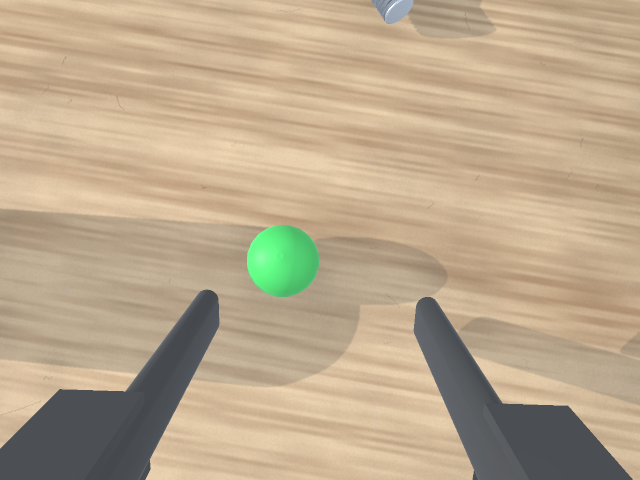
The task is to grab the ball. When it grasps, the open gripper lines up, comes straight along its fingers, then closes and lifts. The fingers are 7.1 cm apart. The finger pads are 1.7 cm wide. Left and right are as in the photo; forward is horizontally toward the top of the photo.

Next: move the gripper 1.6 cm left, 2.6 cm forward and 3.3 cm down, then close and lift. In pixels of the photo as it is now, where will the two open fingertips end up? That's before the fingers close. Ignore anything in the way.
(202, 253) and (359, 258)

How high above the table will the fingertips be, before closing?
1.4 cm

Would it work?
Yes.

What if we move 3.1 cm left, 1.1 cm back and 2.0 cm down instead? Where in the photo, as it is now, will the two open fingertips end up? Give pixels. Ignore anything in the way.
(152, 340) and (327, 345)

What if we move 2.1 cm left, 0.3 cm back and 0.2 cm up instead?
(159, 321) and (358, 327)

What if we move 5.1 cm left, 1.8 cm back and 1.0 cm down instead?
(88, 361) and (276, 367)

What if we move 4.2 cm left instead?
(102, 311) and (298, 318)

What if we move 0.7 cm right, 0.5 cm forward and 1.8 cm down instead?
(247, 298) and (420, 304)

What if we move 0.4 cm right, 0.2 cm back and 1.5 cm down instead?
(238, 317) and (416, 323)
